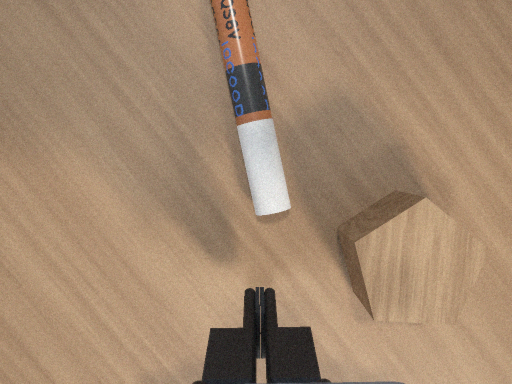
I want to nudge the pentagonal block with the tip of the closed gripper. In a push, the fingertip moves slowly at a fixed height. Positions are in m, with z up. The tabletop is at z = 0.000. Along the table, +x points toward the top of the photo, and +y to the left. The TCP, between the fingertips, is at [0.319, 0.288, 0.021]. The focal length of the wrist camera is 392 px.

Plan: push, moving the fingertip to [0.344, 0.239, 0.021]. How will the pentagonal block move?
It slides, and turns clockwise by about 15° (seen from above).

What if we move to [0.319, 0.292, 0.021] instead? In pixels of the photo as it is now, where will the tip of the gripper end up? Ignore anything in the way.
[252, 308]

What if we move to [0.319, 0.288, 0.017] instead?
[259, 305]

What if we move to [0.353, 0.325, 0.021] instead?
[171, 228]
